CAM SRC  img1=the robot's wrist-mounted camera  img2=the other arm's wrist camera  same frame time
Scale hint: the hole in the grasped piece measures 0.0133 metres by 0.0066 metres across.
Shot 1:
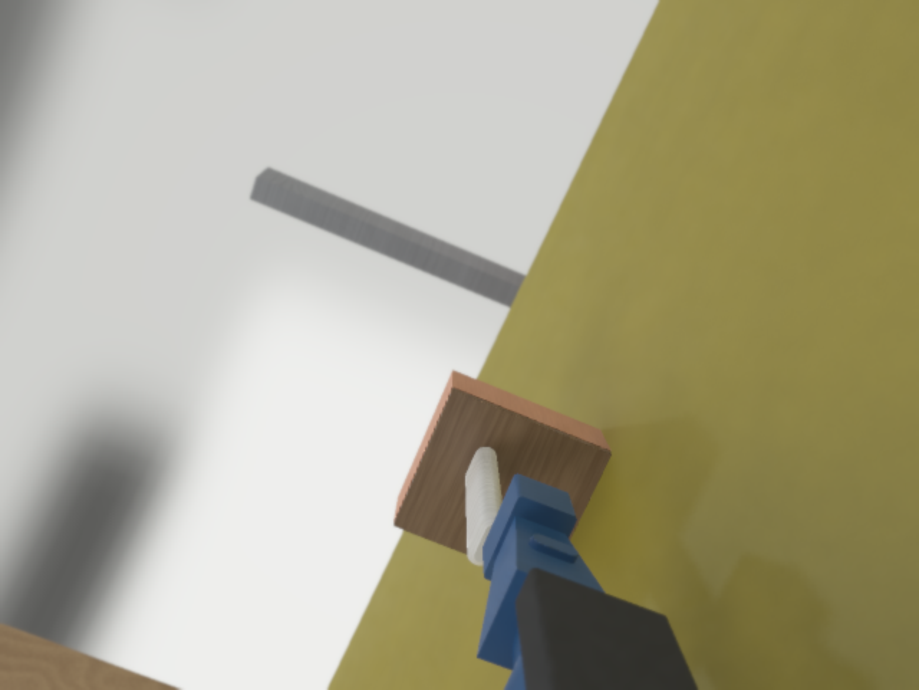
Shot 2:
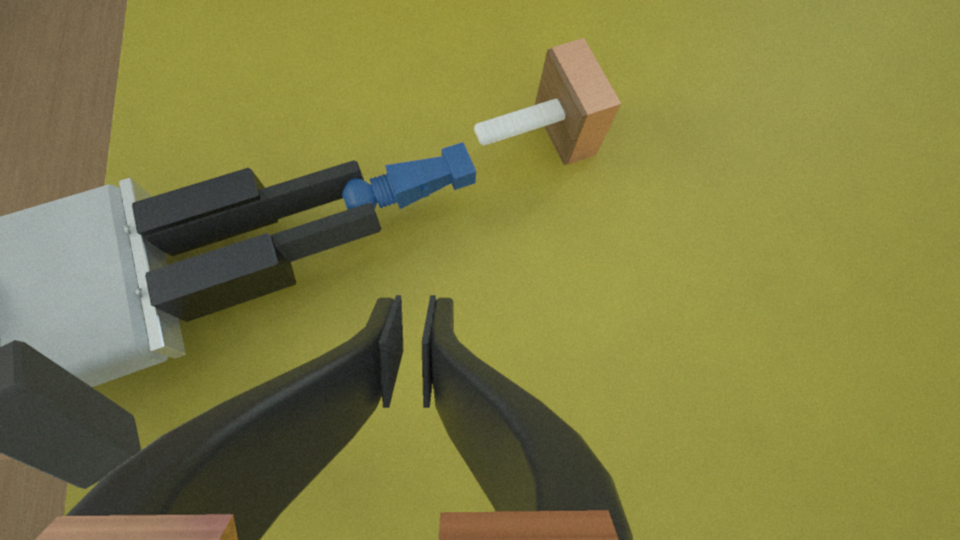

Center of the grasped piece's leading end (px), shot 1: [525, 521]
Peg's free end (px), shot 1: [486, 544]
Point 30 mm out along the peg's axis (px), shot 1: [491, 611]
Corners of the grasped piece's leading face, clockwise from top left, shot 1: [515, 472], [570, 493], [535, 570], [480, 550]
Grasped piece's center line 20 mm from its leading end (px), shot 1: [532, 565]
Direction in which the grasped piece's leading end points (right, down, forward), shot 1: [0.00, -0.23, 0.97]
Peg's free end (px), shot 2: [477, 135]
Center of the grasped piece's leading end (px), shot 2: [469, 162]
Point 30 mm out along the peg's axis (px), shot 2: [425, 152]
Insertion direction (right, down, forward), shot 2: [0.93, -0.34, 0.15]
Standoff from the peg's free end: 9.2 mm
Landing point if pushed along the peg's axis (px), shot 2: [485, 157]
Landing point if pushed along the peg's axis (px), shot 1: [522, 505]

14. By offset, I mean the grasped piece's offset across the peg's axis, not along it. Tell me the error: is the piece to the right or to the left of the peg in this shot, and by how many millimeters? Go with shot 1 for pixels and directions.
To the right, 9.3 millimeters

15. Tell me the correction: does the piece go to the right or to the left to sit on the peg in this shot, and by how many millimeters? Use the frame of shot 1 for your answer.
To the left, 9.3 millimeters

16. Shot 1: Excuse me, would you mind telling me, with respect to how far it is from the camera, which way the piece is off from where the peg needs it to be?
Too near the camera

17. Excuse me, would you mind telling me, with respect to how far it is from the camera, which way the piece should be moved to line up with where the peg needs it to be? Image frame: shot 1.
Farther from the camera
